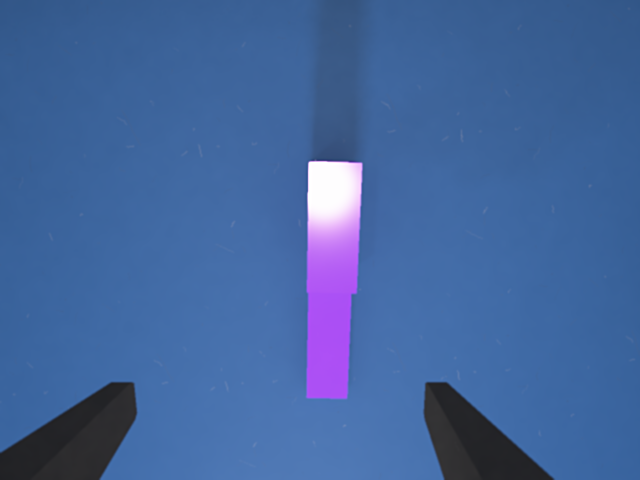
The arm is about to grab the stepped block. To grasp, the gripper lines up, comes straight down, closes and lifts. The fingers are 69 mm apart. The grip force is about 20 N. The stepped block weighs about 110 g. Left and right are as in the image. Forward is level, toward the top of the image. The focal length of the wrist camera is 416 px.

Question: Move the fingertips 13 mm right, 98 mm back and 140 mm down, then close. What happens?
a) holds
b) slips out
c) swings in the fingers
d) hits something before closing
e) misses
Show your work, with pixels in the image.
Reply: Open fingertips: (270, 409) and (382, 409)
Their height above the table: 33 mm
Way in: clear.
Between the pads: nothing. They close 19 mm short of it.
Answer: e
